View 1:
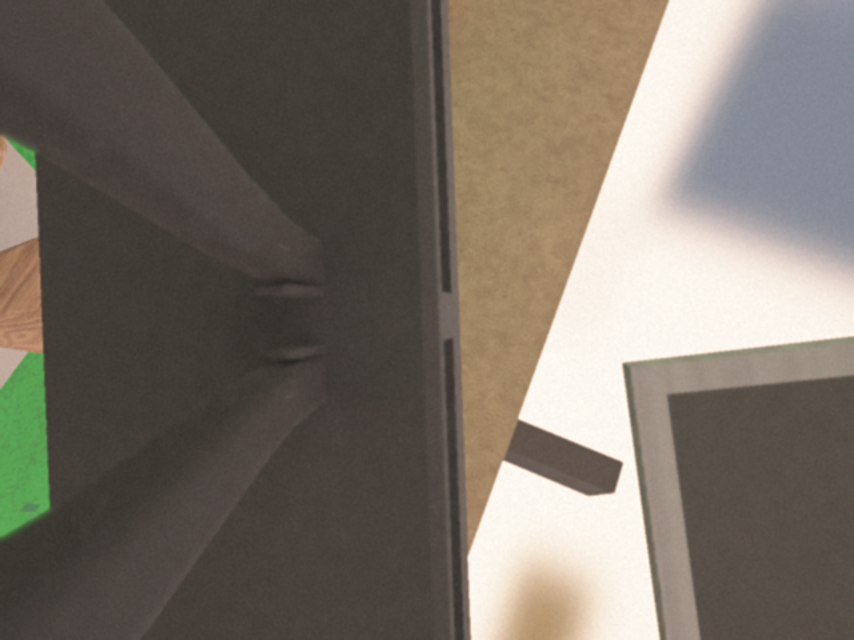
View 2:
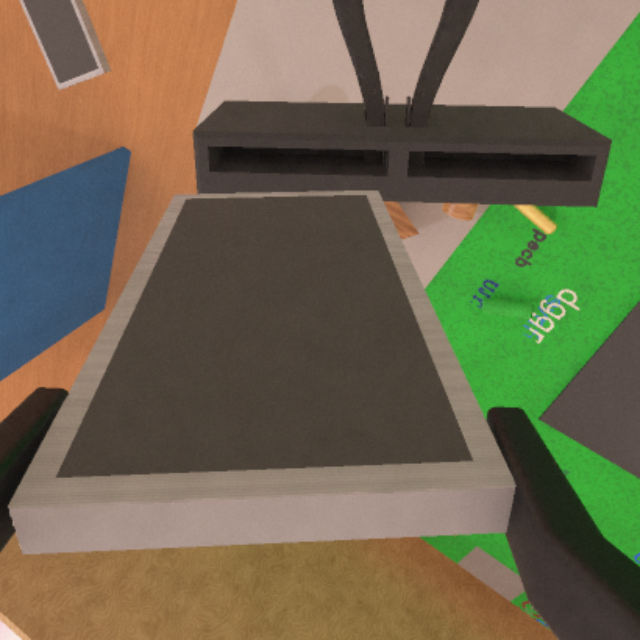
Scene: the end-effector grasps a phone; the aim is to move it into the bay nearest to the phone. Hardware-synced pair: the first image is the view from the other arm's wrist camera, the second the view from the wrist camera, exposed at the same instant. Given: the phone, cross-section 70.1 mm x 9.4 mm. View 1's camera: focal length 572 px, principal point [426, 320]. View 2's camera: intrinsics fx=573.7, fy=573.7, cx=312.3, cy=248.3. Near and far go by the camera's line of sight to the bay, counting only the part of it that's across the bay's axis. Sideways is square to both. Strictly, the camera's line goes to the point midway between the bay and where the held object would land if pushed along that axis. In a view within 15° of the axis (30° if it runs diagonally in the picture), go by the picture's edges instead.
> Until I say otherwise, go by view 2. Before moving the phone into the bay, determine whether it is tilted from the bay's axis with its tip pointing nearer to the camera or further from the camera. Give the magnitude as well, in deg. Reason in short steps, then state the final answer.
If it were straight, the phone would be seen about 21° from end-on
It's seen about 20° from end-on
Its back end leans 21 - 20 = 1° nearer to the camera, so its tip points further from the camera
Answer: further, 1°

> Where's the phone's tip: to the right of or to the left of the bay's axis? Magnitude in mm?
left, 2.7 mm

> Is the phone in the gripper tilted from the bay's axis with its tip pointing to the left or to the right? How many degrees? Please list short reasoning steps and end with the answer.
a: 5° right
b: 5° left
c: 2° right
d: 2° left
Tip at [277, 204]
50 mm back along its center line: [275, 268]
If it were straight, that would be at [257, 268]
The difference has a component of 17.2 px to the right
At about 3.72 px/mm, that's 17.2 / 3.72 = 4.6 mm
Its back end leans asin(4.6 / 50) = 5° that way, so its tip points to the left
Answer: b

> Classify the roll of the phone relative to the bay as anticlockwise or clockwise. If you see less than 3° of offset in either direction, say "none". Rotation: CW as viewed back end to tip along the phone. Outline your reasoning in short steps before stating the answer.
Across its tip, its midline runs from [176, 207] to [377, 202]
Matched to the bay, that would run from [175, 205] to [377, 204]
So it's rolled about 1° anticlockwise
Answer: none

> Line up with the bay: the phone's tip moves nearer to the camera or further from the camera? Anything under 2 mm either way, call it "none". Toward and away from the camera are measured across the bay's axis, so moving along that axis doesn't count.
nearer
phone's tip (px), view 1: [653, 573]
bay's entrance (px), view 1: [456, 553]
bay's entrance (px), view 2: [298, 161]
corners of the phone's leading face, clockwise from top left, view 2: [174, 194], [377, 189], [376, 215], [177, 219]
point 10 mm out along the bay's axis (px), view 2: [296, 168]
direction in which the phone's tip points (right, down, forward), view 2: [-0.05, -0.41, 0.91]
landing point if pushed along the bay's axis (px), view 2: [286, 177]
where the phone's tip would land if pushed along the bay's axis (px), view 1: [462, 564]
